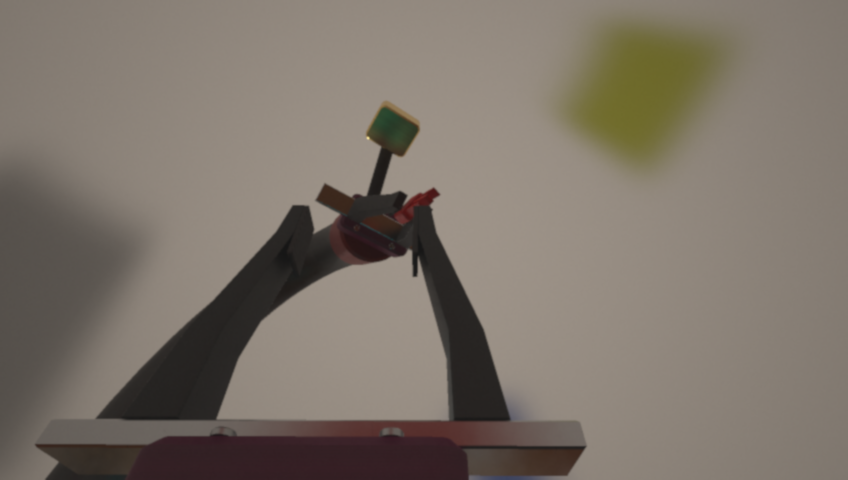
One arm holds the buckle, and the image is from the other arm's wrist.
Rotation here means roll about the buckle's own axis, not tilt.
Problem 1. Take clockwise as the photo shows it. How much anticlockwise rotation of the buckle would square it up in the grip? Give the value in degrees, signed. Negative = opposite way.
19
